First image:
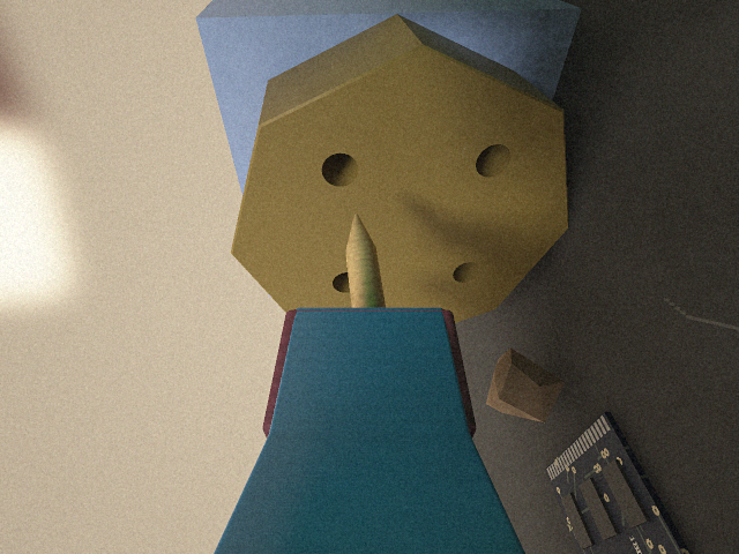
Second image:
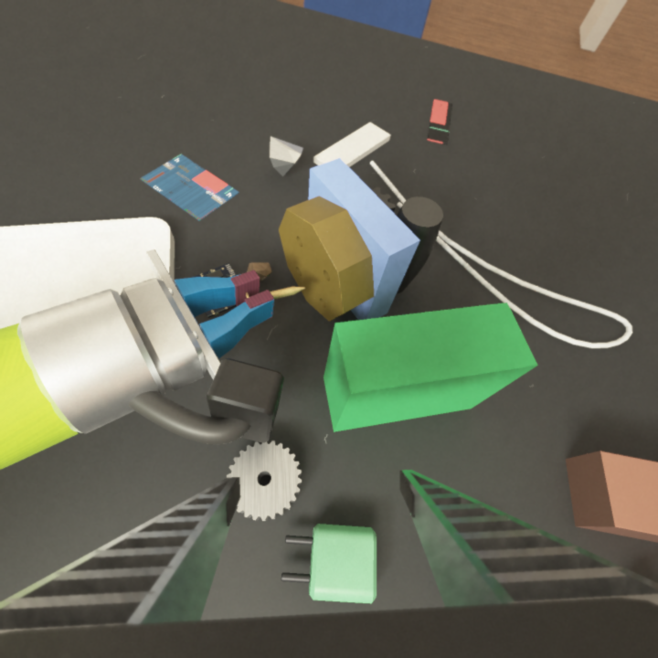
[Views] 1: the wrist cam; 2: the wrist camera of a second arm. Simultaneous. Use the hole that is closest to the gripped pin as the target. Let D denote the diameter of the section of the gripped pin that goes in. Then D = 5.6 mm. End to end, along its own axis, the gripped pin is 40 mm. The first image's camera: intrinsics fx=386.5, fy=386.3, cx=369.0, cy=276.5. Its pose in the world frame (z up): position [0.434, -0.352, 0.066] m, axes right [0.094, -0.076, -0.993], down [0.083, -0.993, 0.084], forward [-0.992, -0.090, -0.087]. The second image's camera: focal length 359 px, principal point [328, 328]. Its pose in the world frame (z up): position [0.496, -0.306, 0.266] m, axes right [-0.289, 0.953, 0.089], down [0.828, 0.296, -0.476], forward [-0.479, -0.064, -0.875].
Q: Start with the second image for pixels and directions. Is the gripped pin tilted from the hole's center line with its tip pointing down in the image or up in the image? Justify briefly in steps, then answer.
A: Tip at [304, 287]
20 mm back along its center line: [276, 294]
If it were straight, that would be at [279, 300]
The difference has a component of 6.5 px up in the image
At about 1.5 px/mm, that's 6.5 / 1.5 = 4.3 mm
Its back end leans asin(4.3 / 20) = 12° that way, so its tip points down in the image
Final answer: Down
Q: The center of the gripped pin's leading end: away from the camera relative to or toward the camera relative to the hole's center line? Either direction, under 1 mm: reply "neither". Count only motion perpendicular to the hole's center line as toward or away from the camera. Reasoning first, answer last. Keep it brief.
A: The second image: tip at [304, 287], hole at [326, 275]
The first image: tip at [356, 215], hole at [340, 170]
Let g be the gap along the axis, d the offset away from the second image's camera, and s the offset downward in the second image
s ≈ 1.0 mm
In the second image it looks 17.1 mm out along the axis: 0.92 g + 0.39 d = 17.1
In the first image it looks 1.9 mm across the axis (right is positive): 0.83 d + 0.56 s = 1.9
Solving: g = 17.9 mm, d = 1.6 mm
Final answer: Away
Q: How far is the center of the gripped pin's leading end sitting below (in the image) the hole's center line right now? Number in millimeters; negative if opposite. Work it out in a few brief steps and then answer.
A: Tip at [304, 287], hole at [326, 275]
Gap along the axis ≈ 17.9 mm
Pushed straight in, it lands at [326, 277]
Its miss has a component of 1.4 px down in the image
Scale that way ≈ 1.43 px/mm
Offset = 1.4 / 1.43 = 1.0 mm
Final answer: +1.0
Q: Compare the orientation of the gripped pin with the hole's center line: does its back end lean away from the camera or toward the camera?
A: Away
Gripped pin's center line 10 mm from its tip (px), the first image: [362, 258]
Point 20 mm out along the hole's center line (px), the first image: [347, 222]
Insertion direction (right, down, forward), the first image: [-0.12, -0.69, 0.71]
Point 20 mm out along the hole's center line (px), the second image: [302, 287]
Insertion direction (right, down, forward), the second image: [0.82, -0.46, 0.33]
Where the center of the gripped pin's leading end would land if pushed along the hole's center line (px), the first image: [348, 169]
